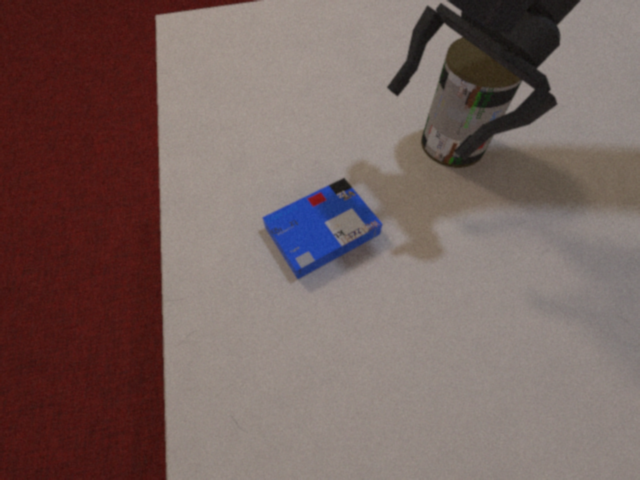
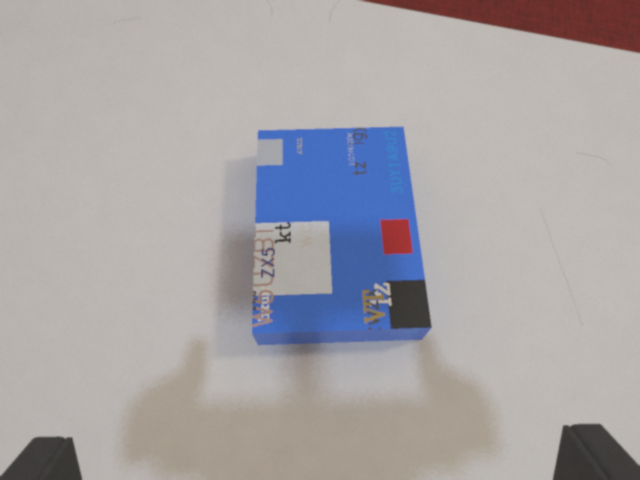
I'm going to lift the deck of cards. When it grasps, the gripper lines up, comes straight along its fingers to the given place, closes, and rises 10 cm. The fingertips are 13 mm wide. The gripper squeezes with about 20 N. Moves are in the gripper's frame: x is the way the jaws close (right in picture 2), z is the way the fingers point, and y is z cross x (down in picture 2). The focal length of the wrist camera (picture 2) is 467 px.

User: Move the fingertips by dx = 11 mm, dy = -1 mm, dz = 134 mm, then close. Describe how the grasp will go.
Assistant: It's held firmly, and lifts cleanly.

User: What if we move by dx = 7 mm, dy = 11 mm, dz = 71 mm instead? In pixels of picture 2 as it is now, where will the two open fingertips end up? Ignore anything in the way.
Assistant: (212, 317) and (464, 312)

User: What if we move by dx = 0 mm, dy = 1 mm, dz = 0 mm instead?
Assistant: (81, 471) and (555, 459)

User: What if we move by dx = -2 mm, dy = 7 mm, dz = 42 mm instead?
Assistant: (151, 358) and (463, 351)

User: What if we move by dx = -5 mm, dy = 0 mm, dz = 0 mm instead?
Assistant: (50, 466) and (527, 454)

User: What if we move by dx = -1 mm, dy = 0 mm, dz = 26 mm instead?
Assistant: (128, 374) and (494, 366)
